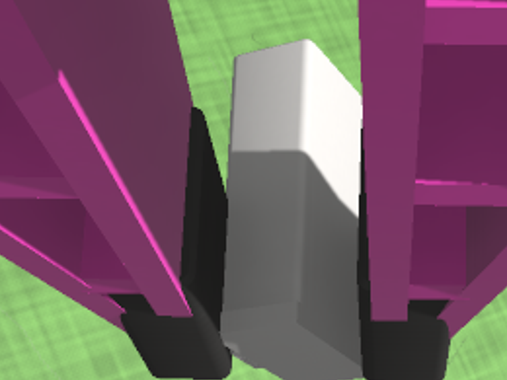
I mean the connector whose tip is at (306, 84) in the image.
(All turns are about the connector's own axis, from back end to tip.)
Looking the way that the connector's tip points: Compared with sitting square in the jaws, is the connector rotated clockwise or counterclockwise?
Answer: counterclockwise
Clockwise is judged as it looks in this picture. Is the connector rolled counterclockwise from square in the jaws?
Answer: yes
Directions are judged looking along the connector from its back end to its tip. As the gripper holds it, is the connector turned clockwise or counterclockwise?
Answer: counterclockwise
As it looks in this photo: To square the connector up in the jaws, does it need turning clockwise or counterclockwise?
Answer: clockwise
